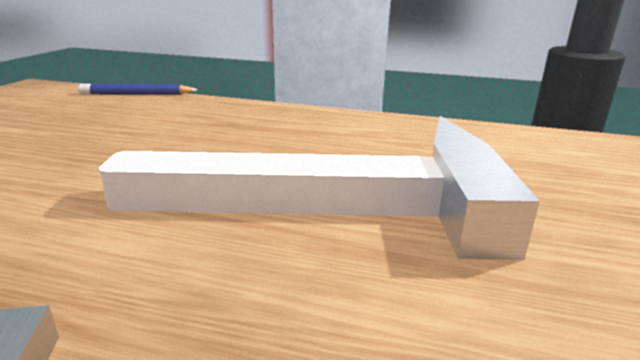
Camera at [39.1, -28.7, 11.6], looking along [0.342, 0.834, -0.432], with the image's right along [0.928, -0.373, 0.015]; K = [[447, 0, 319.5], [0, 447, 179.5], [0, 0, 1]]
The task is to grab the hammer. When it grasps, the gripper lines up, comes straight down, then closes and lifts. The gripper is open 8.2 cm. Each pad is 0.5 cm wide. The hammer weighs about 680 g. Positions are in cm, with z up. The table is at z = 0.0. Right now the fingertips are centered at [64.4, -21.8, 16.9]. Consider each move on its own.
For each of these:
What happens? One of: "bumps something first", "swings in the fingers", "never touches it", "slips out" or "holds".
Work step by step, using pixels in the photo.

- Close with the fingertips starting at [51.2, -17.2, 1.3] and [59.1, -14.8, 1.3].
Open fingertips: [488, 249] and [578, 193]
Their height above the table: 1.3 cm
Way in: clear.
The fingers overlap it by 1.7 cm from their tips.
They meet a corner or a slope.
That's too steep for friction to hold.
Answer: slips out

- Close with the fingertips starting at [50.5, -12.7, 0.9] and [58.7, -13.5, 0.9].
Open fingertips: [411, 210] and [549, 190]
Their height above the table: 0.9 cm
Way in: clear.
The fingers overlap it by 2.1 cm from their tips.
Width at the pads: 3.1 cm
Once gripped, the pads press on it about 10° from head-on.
Weight: about 680 g
Center of mass: [448, 183], 1.4 cm horizontally from the middle of where it's gripped
The pads can hold that.
Answer: holds

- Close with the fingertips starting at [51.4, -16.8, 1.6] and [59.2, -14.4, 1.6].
Open fingertips: [485, 238] and [574, 184]
Their height above the table: 1.6 cm
Way in: clear.
The fingers overlap it by 1.4 cm from their tips.
They meet a corner or a slope.
That's too steep for friction to hold.
Answer: slips out

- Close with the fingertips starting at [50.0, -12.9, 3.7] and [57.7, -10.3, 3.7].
Open fingertips: [410, 159] and [503, 123]
Their height above the table: 3.7 cm
Way in: clear.
Between the pads: nothing. They close 0.8 cm short of it.
Answer: never touches it

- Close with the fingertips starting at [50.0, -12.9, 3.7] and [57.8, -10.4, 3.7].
Open fingertips: [410, 159] and [506, 125]
Their height above the table: 3.7 cm
Way in: clear.
Between the pads: nothing. They close 0.7 cm short of it.
Answer: never touches it
